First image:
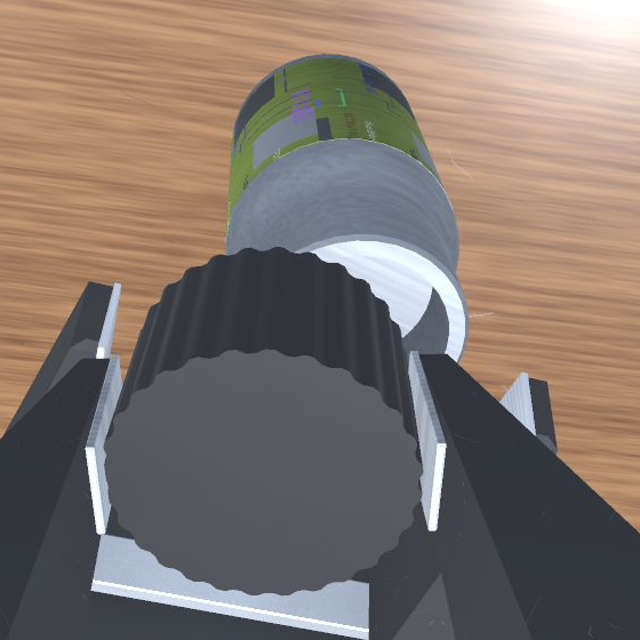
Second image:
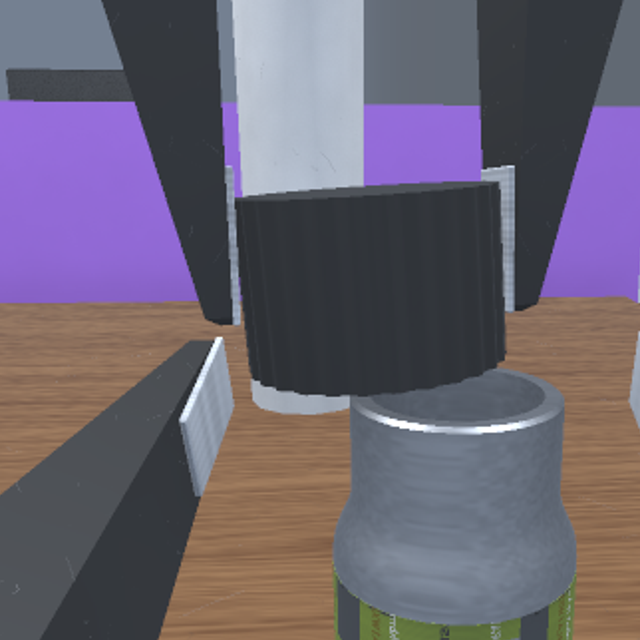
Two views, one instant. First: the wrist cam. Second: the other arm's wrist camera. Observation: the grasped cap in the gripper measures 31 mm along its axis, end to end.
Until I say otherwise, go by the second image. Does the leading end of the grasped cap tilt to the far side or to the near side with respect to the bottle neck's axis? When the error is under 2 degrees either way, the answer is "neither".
neither
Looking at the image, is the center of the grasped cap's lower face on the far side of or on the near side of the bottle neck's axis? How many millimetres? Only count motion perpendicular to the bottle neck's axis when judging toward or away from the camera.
near side, 4.7 mm
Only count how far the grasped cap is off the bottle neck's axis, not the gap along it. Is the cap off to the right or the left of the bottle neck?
It's off to the left.
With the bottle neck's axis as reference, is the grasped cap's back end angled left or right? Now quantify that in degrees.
left, 4 degrees
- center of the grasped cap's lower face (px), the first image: [270, 368]
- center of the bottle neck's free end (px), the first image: [355, 338]
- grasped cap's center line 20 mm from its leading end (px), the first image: [264, 438]
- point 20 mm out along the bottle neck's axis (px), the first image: [366, 405]
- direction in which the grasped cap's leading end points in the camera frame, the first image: [0.06, -0.55, 0.84]
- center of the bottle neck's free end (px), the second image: [456, 391]
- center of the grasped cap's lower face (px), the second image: [378, 358]
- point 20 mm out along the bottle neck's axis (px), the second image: [458, 290]
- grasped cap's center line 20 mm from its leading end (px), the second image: [370, 251]
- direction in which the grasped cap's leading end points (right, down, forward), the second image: [0.06, 0.97, 0.22]
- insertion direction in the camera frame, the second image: [-0.01, 0.97, 0.24]
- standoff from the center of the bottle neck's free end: 7.9 mm
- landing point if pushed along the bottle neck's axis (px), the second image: [379, 398]
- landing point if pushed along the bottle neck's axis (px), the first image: [270, 343]
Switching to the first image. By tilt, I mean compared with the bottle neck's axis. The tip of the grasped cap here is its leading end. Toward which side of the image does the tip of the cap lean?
Right
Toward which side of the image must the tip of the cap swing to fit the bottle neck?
Left
